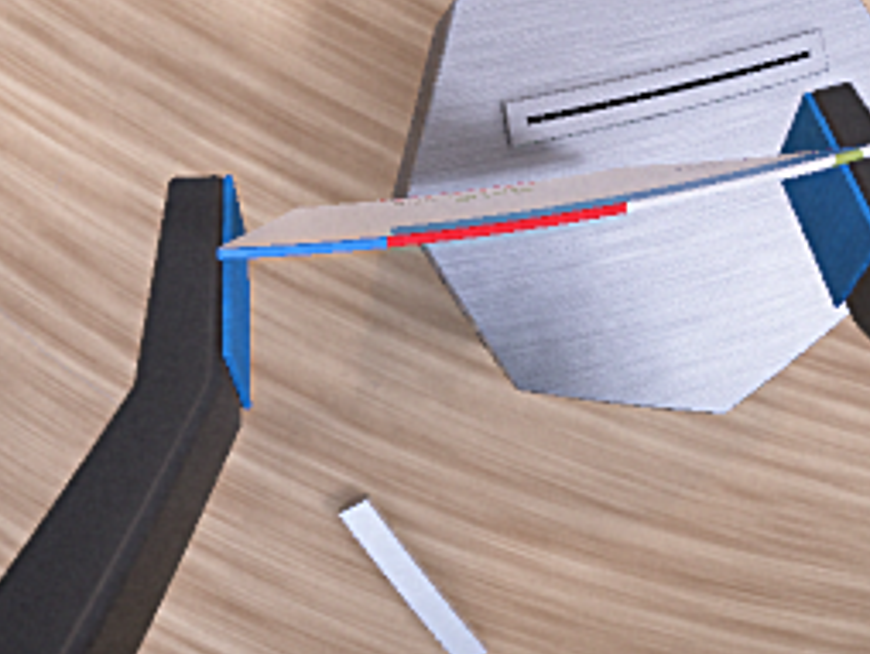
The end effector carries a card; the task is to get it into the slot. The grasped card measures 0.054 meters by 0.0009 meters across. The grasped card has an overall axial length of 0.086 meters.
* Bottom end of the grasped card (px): (464, 193)
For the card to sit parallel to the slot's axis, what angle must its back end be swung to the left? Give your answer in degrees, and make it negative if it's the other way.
-1
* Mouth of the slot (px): (676, 88)
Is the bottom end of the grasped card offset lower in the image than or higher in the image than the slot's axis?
Lower
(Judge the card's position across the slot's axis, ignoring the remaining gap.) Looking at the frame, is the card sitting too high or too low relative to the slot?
Too low
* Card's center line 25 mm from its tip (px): (481, 198)
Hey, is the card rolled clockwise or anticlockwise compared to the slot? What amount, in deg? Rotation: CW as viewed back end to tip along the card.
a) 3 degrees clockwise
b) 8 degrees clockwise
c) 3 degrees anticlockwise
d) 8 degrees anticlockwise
a
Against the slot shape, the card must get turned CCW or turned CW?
CCW
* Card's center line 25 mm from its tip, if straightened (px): (485, 200)
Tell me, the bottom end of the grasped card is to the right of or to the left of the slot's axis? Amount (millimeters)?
38.5 mm left
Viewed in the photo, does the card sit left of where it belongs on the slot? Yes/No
Yes
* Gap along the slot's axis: 4.6 mm
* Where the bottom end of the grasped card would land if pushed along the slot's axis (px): (460, 192)
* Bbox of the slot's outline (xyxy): [531, 51, 806, 123]
